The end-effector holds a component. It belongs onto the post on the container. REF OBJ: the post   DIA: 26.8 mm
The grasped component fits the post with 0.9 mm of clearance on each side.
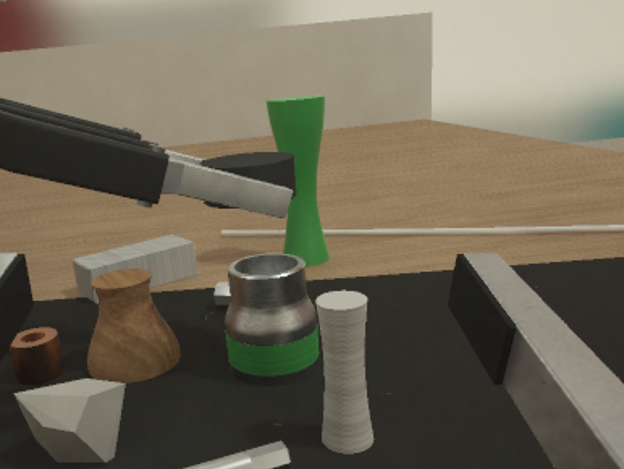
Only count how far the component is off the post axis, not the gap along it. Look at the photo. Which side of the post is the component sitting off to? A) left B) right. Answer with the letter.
A

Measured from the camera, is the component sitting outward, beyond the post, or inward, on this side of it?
Outward

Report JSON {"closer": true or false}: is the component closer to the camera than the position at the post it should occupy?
{"closer": false}
